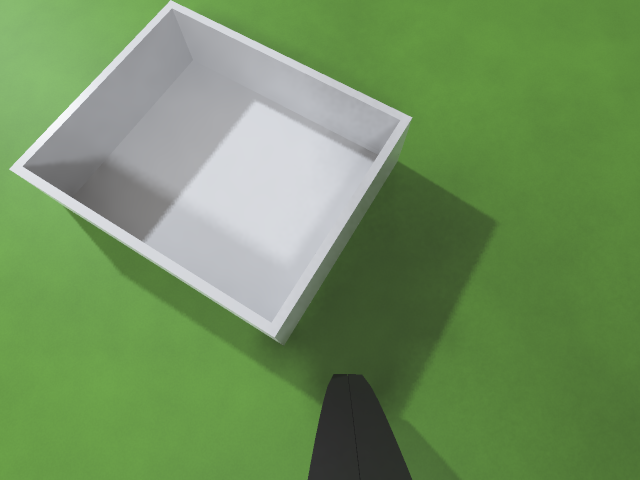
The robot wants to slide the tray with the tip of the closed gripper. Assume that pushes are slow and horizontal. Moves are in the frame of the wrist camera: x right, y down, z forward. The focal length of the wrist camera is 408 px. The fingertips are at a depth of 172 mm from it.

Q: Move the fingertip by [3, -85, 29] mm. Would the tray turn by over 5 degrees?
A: Yes
